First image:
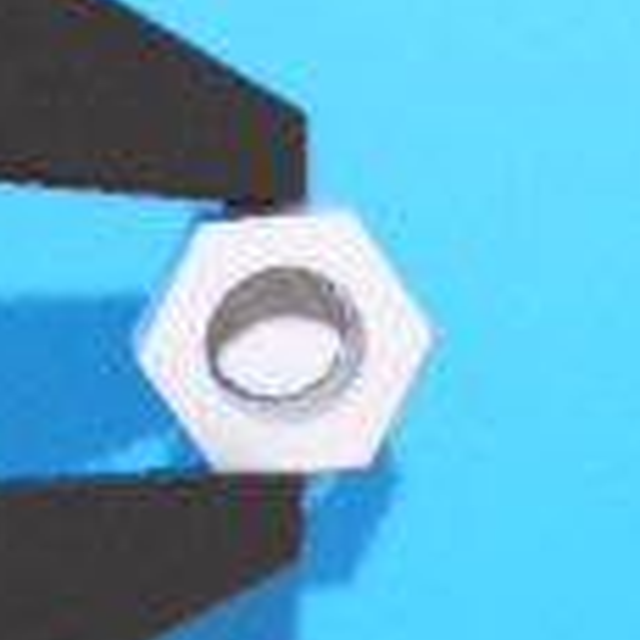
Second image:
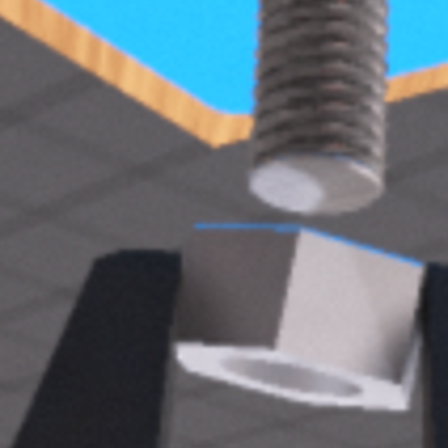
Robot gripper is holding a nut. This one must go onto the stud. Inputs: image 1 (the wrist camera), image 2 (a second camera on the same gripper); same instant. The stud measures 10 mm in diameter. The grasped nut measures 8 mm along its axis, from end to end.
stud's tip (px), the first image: x=273, y=326
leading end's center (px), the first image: x=271, y=325
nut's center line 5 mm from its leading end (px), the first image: x=279, y=337
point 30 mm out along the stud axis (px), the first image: x=254, y=324
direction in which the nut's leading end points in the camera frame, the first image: [-0.12, -0.17, 0.98]
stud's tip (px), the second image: x=315, y=188
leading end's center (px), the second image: x=313, y=259
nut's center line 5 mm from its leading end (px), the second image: x=299, y=328
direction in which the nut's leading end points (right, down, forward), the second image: [0.20, -0.94, 0.27]
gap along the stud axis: 5.4 mm
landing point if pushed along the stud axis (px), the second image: x=316, y=188
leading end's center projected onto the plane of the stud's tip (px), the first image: x=274, y=325
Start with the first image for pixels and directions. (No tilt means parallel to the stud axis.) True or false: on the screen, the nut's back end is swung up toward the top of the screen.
False
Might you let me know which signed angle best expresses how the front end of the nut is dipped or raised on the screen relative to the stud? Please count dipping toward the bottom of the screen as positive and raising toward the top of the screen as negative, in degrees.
-9°
